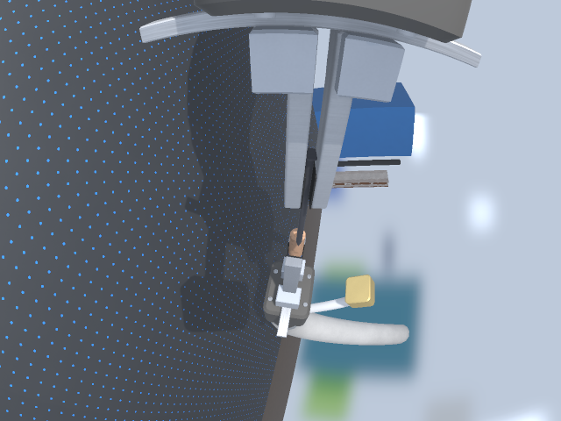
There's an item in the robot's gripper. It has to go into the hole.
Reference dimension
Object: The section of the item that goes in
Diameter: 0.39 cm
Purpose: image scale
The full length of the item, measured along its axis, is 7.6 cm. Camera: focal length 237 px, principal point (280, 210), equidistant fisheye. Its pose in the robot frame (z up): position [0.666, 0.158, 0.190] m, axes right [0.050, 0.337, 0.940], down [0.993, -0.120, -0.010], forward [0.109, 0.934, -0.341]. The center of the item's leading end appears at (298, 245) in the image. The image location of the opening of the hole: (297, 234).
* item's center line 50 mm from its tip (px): (305, 194)
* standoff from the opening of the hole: 2 mm
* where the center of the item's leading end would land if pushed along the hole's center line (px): (298, 247)
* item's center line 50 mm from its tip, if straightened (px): (305, 196)
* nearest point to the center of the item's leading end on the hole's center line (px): (298, 232)
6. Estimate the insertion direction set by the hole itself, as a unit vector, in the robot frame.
[0.70, 0.65, -0.28]
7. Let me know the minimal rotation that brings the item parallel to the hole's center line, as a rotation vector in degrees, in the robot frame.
[0, 1, 2]
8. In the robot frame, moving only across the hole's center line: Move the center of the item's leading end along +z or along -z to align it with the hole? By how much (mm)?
-z, 2 mm
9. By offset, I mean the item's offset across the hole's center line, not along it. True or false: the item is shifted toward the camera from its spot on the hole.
True
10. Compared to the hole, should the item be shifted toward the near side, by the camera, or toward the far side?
Toward the far side, 10 mm.
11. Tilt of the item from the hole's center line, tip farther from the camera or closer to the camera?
closer
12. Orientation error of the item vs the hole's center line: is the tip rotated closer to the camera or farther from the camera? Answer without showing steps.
closer
